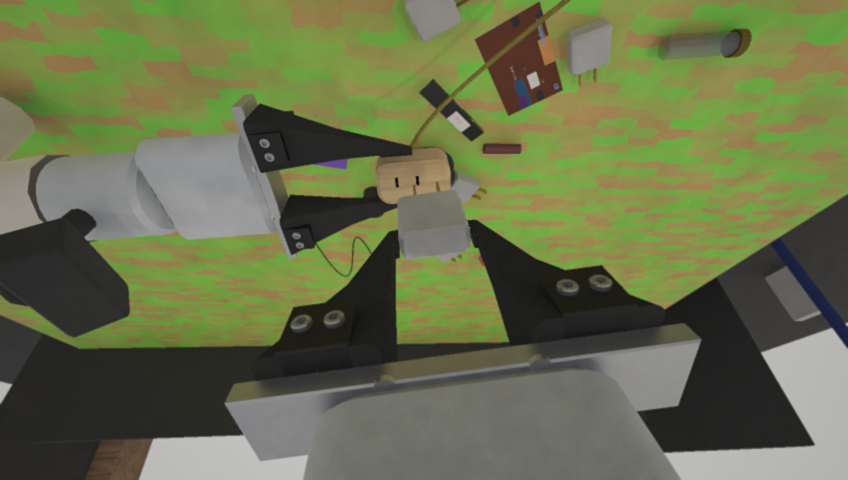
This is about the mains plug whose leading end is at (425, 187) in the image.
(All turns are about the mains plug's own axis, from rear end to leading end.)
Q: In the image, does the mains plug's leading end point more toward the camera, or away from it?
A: Away
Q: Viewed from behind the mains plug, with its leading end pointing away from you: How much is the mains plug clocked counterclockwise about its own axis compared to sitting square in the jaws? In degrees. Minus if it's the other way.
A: 0
